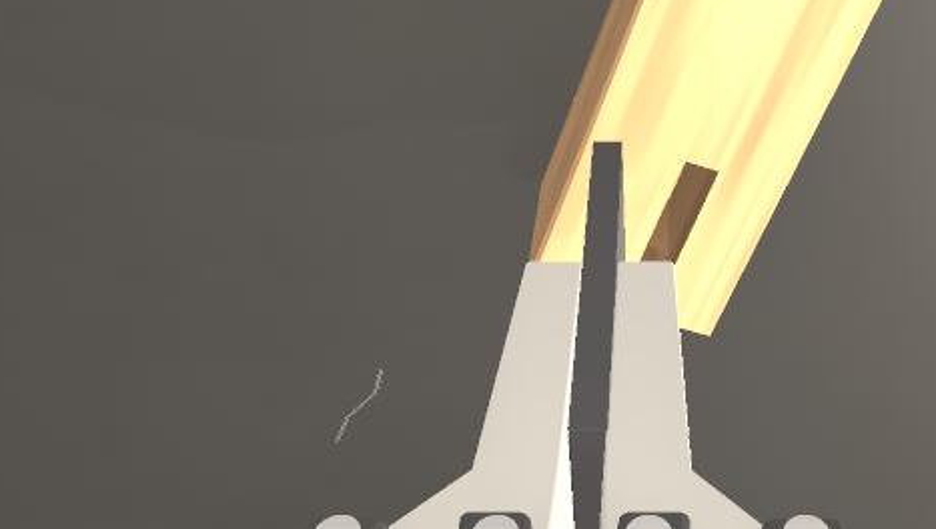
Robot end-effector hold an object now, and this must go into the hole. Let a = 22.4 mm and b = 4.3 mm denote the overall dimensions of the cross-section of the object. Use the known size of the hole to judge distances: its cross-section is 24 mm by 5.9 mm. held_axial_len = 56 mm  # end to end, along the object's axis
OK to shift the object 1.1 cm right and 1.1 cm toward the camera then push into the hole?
No. That move goes the wrong way. Twist the object 20.4 degrees clockwise, as seen from its back end. Move the object 1.1 cm right and 1.1 cm away from the camera. Then guide it straight in.
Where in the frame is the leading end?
[609, 201]
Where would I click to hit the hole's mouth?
[676, 222]
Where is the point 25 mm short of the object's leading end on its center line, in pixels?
[603, 311]
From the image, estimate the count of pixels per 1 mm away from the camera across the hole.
4.8
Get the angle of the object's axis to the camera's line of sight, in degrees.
36.4
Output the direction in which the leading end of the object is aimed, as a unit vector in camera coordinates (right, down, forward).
[-0.01, -0.50, 0.87]
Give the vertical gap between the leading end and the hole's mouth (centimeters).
0.9
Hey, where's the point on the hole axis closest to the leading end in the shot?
[676, 258]
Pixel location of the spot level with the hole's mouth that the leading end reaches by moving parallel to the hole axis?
[612, 166]
